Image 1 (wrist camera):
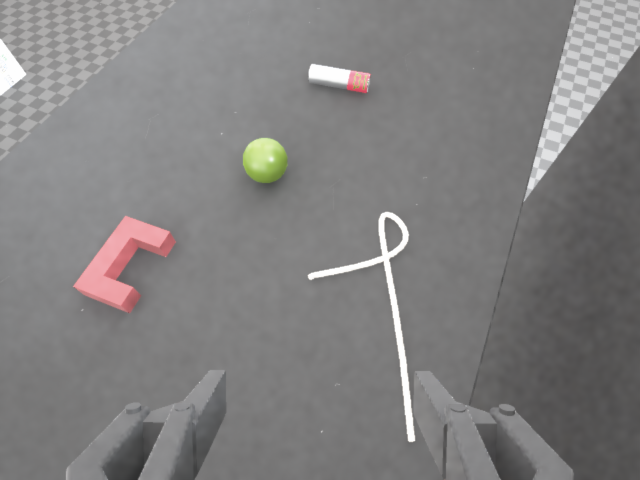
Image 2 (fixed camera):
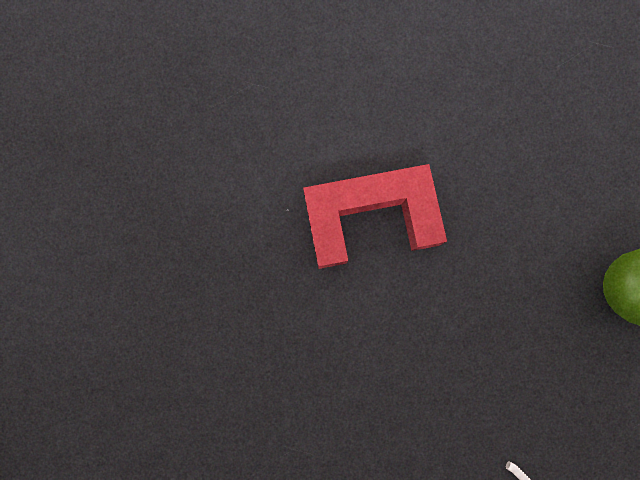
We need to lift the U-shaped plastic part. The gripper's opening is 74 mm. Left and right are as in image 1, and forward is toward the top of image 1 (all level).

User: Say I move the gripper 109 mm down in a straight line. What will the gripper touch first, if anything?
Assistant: Nothing
